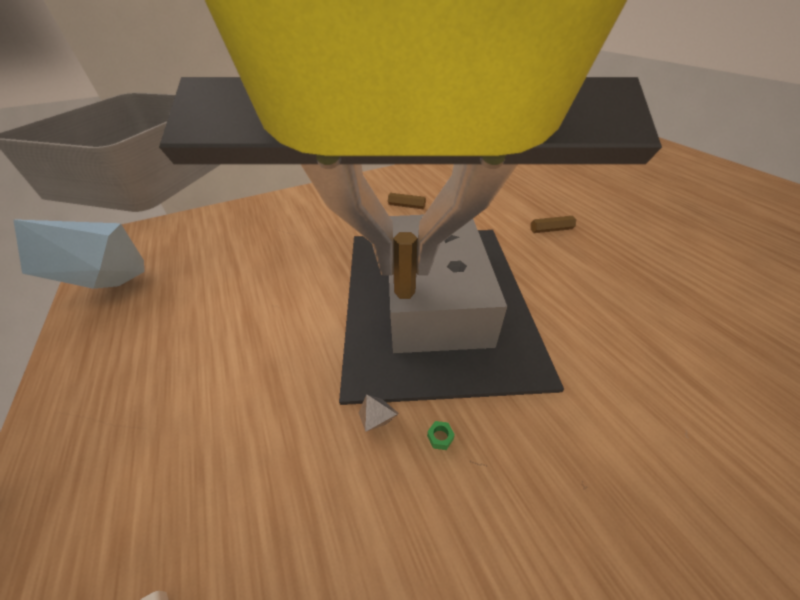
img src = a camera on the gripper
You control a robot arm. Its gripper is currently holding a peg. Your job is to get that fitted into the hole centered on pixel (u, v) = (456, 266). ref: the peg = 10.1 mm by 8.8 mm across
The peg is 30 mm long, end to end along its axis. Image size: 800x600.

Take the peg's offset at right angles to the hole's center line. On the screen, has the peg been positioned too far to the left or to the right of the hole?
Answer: It has been positioned too far to the left.

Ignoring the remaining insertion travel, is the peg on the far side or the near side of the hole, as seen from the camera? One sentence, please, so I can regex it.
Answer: It is on the near side.

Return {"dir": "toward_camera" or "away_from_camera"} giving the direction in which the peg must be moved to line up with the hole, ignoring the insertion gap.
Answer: {"dir": "away_from_camera"}

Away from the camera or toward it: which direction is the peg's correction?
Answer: Away from the camera.
